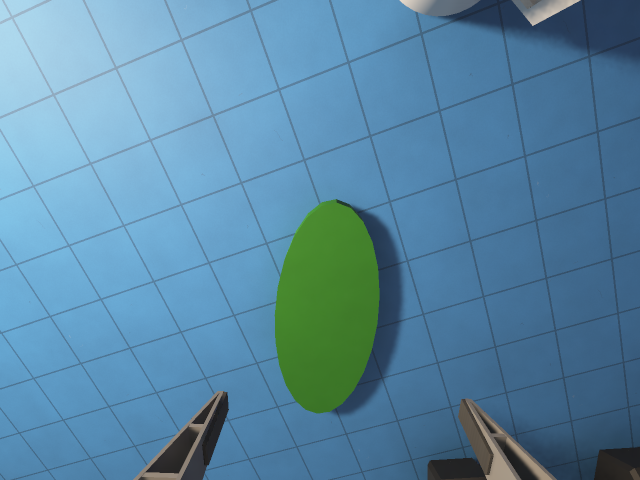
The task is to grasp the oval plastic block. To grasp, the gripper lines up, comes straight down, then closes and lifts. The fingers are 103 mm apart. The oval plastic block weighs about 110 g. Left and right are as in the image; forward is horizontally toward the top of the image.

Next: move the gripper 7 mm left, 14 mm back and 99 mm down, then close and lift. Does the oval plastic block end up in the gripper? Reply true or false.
true

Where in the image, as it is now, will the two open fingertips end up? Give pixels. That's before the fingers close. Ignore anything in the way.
[257, 316] and [397, 320]

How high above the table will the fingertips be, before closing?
4 mm

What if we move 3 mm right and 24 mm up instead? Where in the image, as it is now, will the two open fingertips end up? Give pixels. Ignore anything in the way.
[219, 447] and [491, 456]

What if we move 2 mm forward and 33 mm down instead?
[245, 351] and [436, 357]
